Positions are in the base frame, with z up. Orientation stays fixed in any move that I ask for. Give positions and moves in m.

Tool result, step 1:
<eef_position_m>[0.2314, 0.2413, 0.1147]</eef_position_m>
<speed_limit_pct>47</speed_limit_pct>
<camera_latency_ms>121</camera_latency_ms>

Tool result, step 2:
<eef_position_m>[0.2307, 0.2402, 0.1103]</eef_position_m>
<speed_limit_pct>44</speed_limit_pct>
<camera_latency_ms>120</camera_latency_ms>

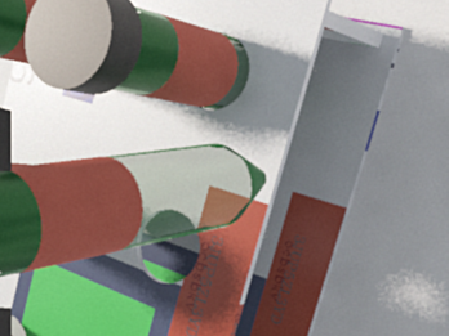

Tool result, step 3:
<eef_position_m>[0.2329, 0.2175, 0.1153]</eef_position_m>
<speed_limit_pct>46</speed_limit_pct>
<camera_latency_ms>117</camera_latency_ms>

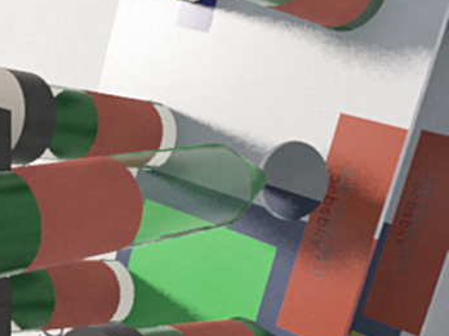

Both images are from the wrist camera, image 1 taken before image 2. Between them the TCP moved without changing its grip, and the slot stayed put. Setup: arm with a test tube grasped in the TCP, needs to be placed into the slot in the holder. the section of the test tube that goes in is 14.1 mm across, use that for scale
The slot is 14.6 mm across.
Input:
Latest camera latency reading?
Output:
117 ms
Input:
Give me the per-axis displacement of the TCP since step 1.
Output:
[0.0015, -0.0238, 0.0006]
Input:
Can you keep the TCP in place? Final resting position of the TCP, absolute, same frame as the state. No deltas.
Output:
[0.2329, 0.2175, 0.1153]
